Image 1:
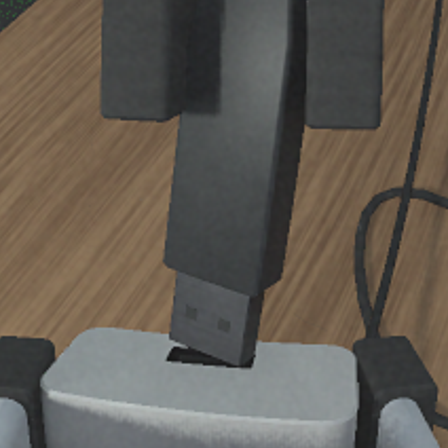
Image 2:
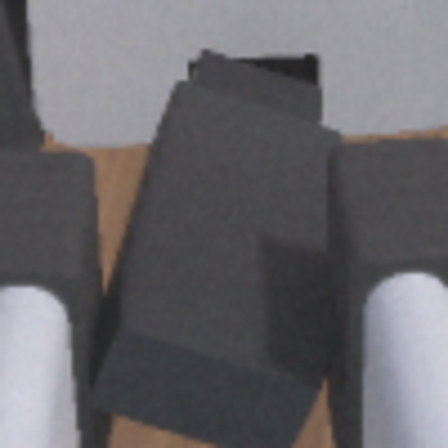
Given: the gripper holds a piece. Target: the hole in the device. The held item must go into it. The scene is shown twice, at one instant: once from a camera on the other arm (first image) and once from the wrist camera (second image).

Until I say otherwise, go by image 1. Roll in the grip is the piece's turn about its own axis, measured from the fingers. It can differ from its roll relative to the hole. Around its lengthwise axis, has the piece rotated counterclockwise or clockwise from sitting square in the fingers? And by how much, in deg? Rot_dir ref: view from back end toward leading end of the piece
Clockwise, 21°
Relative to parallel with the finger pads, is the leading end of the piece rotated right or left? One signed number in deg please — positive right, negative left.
-6
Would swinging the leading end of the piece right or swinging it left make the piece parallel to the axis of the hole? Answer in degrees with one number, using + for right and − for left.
7
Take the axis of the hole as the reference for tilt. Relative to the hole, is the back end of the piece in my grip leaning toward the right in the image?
Yes
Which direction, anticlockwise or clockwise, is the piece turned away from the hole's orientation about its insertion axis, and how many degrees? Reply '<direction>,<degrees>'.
clockwise,21
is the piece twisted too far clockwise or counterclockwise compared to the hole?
clockwise
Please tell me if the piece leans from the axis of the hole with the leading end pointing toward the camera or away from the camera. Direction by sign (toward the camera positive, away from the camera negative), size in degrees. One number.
-2
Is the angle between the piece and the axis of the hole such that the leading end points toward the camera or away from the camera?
Away
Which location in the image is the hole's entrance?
(211, 357)
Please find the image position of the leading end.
(211, 348)
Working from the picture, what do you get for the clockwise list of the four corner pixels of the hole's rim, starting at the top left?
(172, 346), (256, 353), (251, 369), (164, 361)
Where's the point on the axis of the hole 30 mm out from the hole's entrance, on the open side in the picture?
(211, 158)
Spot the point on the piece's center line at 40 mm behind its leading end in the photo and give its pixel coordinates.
(247, 75)
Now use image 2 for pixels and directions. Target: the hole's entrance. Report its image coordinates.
(254, 80)
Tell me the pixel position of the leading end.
(255, 87)
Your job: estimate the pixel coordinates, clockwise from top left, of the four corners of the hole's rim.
(187, 60), (319, 54), (320, 100), (188, 106)
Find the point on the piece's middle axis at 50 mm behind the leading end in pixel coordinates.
(204, 389)
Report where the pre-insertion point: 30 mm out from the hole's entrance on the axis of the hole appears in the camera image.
(276, 233)
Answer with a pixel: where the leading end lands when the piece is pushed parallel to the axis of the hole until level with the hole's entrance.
(254, 81)
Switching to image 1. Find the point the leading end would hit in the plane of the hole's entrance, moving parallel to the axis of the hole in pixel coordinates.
(211, 357)
